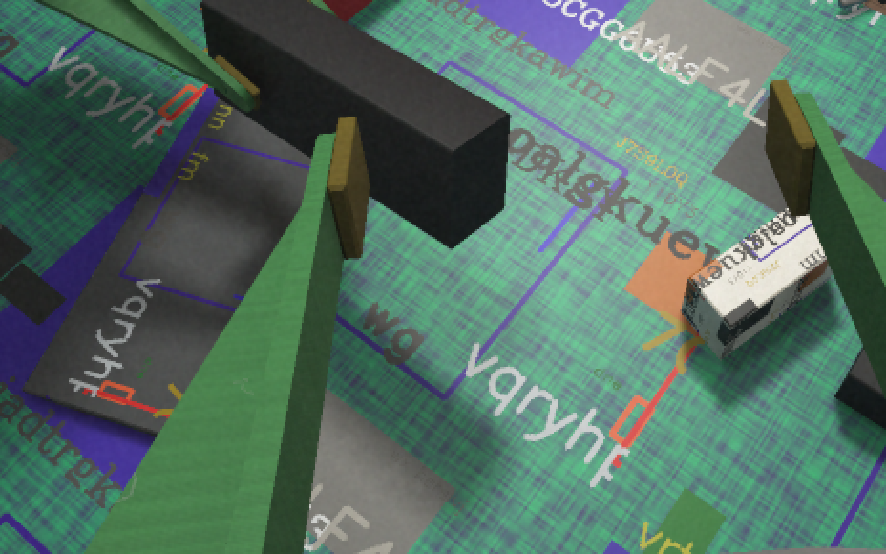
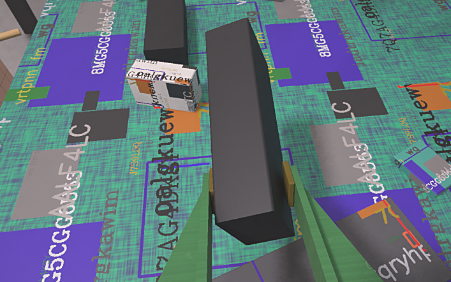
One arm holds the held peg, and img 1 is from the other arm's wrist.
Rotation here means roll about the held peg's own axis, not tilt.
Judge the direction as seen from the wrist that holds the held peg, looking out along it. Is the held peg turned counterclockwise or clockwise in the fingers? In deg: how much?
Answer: Counterclockwise, 18.8°
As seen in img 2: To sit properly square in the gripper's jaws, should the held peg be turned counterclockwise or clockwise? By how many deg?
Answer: Clockwise, 18.8°
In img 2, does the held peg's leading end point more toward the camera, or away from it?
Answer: Away
